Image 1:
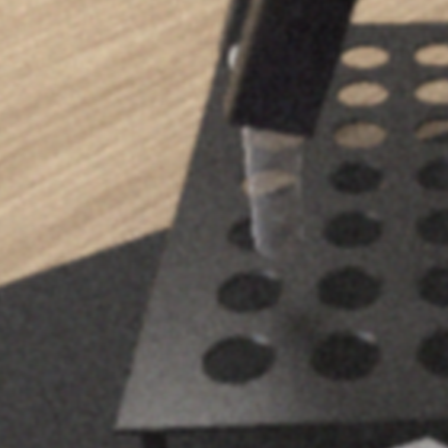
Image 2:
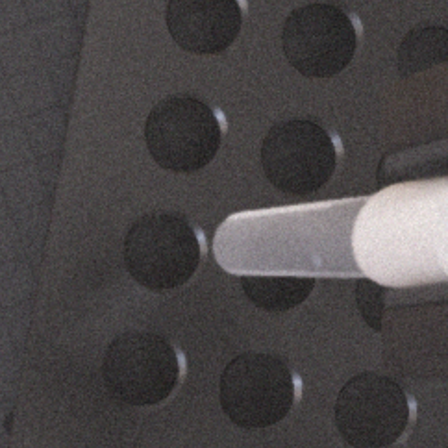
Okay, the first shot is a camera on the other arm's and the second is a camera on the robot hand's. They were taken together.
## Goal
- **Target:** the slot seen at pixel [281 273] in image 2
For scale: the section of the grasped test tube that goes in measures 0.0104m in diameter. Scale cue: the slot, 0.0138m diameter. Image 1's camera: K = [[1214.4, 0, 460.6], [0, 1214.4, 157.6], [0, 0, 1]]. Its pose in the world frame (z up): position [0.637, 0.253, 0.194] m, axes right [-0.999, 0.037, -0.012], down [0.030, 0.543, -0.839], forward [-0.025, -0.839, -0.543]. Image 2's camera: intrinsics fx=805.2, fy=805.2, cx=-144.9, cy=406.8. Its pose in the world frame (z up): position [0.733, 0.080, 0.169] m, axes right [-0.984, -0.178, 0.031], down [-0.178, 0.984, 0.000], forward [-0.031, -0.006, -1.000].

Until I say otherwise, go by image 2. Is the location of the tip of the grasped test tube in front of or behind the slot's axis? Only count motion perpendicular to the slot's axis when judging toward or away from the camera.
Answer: in front
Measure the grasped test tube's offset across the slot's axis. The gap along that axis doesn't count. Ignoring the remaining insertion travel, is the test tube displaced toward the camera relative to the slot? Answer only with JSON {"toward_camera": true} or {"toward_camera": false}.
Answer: {"toward_camera": true}
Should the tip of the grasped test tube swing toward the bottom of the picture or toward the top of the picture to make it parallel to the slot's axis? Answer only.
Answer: down
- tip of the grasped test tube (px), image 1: [280, 244]
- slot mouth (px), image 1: [350, 287]
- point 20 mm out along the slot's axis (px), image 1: [344, 214]
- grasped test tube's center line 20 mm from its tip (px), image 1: [274, 177]
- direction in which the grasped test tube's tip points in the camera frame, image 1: [-0.04, 0.74, 0.67]
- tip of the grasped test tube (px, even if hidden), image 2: [240, 243]
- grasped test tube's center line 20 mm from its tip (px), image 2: [311, 240]
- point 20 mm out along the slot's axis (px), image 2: [351, 252]
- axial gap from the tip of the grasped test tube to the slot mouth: 12 mm
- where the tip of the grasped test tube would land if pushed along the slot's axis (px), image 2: [206, 257]
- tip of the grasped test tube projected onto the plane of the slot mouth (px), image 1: [285, 289]
